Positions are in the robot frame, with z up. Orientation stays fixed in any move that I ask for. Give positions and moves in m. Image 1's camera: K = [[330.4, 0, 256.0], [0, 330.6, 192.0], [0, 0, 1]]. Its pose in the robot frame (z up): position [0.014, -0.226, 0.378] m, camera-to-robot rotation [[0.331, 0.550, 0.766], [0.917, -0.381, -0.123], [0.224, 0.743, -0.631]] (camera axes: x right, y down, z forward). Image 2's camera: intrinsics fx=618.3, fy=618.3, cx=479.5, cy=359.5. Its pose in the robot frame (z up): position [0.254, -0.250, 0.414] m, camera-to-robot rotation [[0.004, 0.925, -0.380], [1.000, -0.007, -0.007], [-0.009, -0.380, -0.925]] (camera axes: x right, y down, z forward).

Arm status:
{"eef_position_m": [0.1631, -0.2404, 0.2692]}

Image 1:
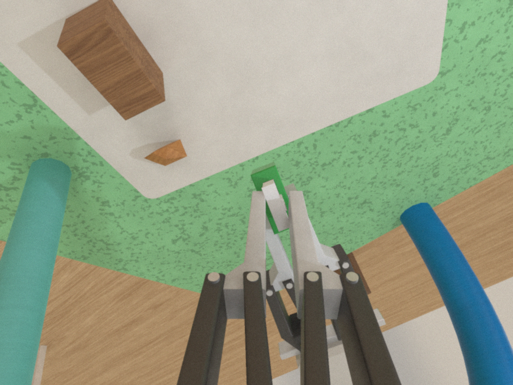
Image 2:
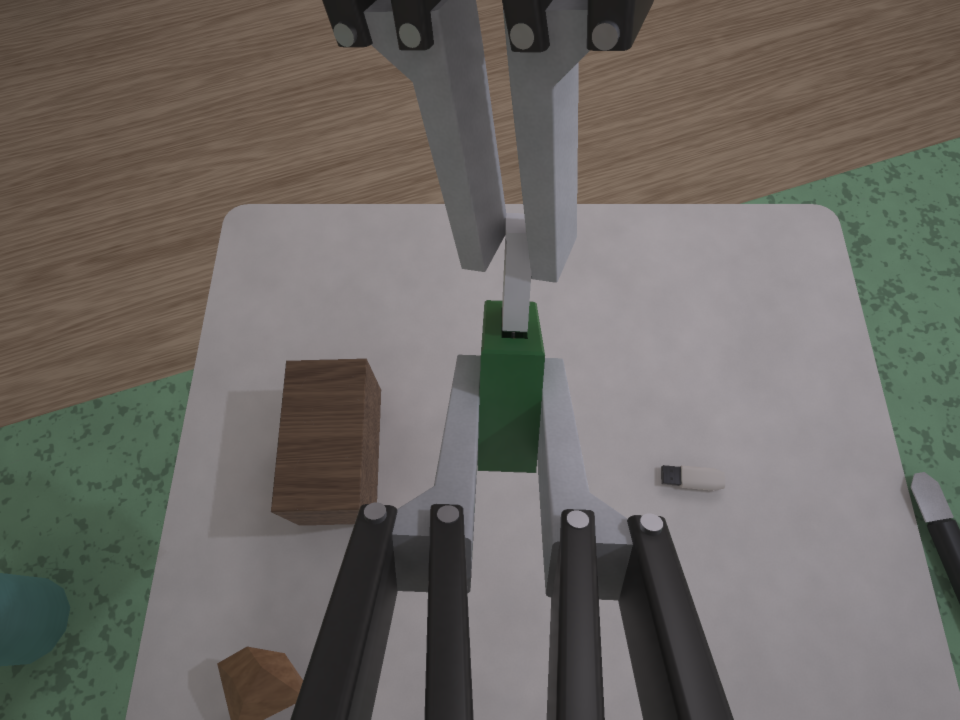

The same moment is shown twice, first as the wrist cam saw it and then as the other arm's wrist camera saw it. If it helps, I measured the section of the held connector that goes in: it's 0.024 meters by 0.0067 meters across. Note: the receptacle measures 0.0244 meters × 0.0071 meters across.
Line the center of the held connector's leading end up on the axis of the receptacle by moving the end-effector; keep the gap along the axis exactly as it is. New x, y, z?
[0.1632, -0.2404, 0.2693]
